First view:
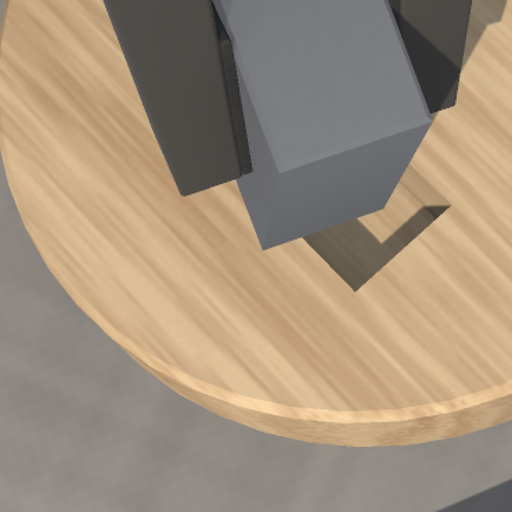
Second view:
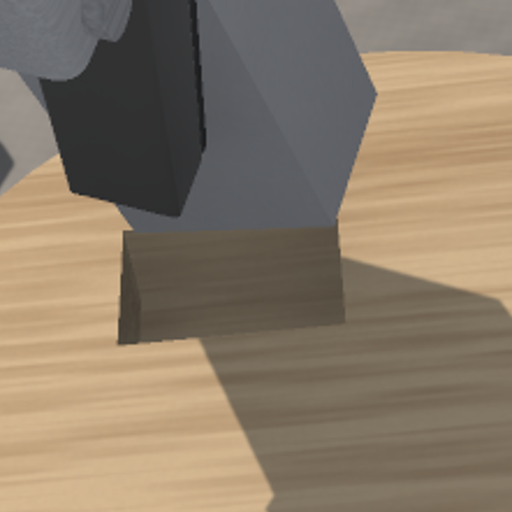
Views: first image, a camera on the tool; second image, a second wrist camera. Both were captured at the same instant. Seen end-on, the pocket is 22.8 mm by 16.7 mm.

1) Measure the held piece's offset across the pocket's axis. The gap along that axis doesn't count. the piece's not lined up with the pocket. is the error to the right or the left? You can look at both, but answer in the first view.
to the left

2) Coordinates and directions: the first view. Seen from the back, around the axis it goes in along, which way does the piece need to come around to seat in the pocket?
Counterclockwise

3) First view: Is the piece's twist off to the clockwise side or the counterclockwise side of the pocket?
clockwise

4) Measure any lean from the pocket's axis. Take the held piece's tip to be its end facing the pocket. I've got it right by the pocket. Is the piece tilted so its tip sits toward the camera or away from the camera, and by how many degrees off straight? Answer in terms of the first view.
Tip away from the camera, 13.8°

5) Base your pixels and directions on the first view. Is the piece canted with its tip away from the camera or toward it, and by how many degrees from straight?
Tip away from the camera, 13.8°

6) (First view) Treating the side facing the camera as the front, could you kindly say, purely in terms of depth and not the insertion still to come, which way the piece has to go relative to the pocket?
Toward the front

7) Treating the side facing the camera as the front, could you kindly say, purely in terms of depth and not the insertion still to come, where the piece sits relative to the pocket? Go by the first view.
Behind it

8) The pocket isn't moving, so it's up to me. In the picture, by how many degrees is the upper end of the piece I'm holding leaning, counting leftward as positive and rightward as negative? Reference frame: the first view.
-11.2°

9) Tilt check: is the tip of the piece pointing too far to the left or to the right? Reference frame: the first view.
left
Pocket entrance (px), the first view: (344, 189)
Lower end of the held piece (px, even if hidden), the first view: (290, 145)
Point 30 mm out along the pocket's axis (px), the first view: (304, 58)
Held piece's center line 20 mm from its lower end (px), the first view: (305, 82)
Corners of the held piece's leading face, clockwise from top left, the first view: (202, 81), (316, 45), (377, 207), (265, 246)
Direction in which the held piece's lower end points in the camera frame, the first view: [-0.16, 0.00, 0.99]
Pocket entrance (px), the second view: (230, 275)
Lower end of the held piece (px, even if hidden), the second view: (256, 168)
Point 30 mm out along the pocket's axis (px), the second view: (182, 12)
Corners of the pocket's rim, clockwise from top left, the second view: (123, 230), (336, 208), (345, 323), (117, 345)
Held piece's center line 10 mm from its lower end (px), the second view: (212, 93)
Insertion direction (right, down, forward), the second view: [0.11, 0.57, 0.81]
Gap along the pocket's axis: 10.5 mm
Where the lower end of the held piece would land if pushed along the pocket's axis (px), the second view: (268, 249)
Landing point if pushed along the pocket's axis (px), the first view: (305, 185)
